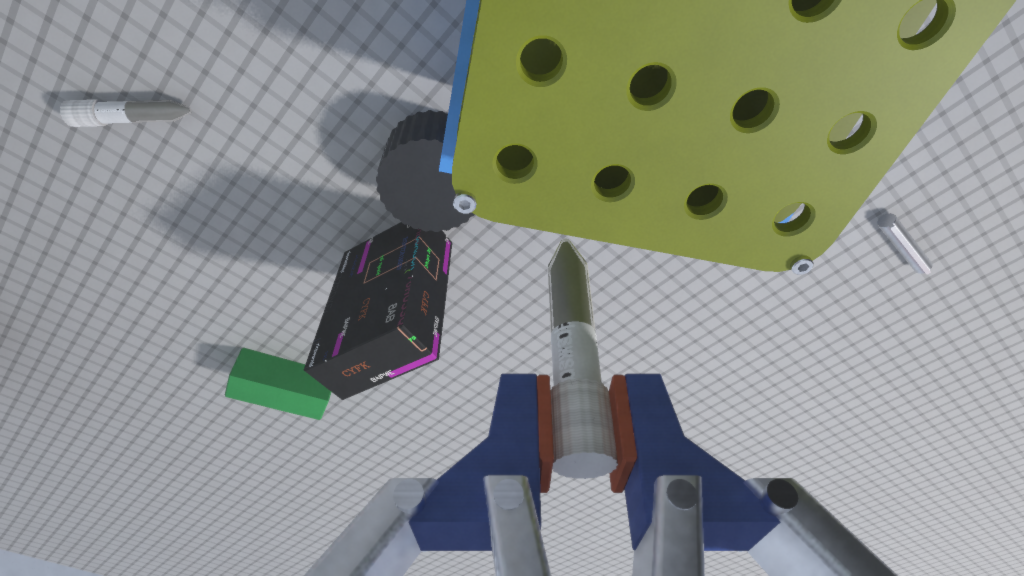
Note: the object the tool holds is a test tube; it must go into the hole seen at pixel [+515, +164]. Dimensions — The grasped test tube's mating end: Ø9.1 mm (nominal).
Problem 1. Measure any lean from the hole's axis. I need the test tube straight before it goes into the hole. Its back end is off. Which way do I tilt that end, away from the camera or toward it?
Toward the camera.
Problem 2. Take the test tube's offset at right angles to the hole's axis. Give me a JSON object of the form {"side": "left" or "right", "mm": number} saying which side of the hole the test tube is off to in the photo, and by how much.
{"side": "right", "mm": 11.2}
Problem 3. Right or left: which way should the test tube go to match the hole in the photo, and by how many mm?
Left, 11.2 mm
